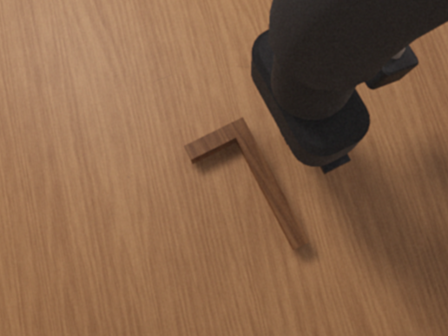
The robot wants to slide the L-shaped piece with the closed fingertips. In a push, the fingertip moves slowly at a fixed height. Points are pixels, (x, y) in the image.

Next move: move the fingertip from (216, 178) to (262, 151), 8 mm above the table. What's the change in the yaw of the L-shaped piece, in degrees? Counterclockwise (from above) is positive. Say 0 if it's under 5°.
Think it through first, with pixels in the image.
In the image, it goes mostly right.
The center of mass is at (252, 172).
The push's line passes above the center of mass.
Pushing right, above the center of mass, turns it clockwise.
Answer: -17
